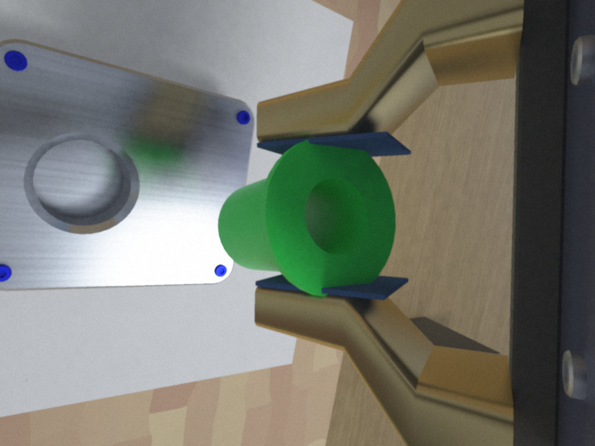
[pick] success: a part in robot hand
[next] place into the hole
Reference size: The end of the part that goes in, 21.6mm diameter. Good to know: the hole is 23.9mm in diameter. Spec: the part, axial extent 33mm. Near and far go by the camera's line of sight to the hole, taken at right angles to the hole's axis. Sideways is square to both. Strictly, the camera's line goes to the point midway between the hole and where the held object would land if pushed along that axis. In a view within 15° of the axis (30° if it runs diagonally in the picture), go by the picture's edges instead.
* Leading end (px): x=258, y=226
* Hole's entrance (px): x=86, y=184
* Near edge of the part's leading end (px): x=221, y=206
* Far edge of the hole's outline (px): x=126, y=206
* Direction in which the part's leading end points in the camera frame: [-0.52, 0.07, 0.85]
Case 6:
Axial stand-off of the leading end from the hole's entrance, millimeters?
Unclear from nearly end-on: about 26 to 39 mm. A side view would settle it.
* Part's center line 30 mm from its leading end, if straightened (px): x=334, y=260
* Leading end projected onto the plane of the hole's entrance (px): x=205, y=203
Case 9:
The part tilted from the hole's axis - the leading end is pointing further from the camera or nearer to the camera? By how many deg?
Further, 11°
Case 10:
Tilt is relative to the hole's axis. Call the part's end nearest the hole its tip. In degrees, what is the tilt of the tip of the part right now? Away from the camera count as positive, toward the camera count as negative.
+11°
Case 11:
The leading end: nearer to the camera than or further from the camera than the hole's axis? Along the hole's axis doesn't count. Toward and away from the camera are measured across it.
Further
